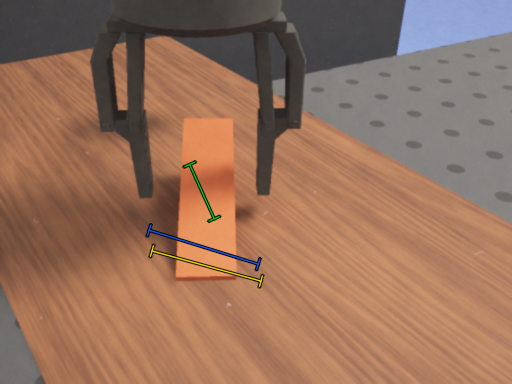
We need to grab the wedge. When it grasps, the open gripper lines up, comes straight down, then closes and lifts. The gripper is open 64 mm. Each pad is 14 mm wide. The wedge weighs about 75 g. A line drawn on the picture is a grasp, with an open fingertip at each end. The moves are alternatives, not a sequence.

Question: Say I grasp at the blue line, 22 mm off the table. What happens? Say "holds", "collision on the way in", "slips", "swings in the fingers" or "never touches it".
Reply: never touches it

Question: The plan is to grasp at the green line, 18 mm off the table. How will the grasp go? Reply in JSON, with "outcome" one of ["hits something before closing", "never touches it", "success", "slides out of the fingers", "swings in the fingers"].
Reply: {"outcome": "hits something before closing"}
